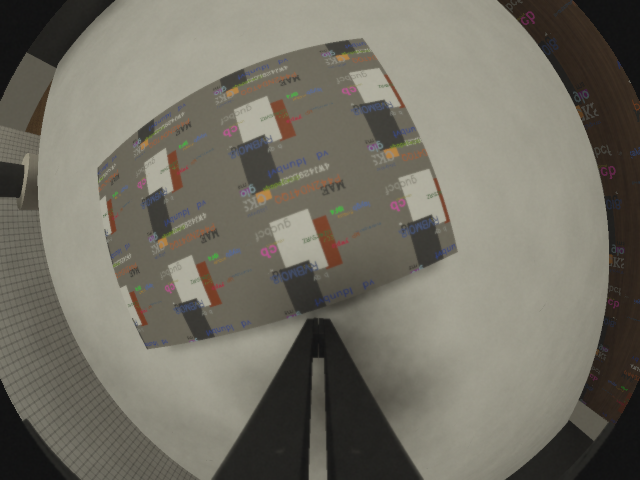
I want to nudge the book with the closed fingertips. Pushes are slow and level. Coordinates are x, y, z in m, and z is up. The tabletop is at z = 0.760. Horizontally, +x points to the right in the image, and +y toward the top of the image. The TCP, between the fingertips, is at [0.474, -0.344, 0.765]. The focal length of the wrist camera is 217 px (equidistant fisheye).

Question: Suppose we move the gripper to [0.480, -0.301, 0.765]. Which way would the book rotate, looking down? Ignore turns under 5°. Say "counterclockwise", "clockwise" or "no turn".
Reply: counterclockwise

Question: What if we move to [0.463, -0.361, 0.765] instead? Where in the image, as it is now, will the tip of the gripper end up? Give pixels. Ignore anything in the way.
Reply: [299, 355]

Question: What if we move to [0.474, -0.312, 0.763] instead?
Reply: [318, 267]

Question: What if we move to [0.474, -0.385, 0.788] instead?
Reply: [318, 414]
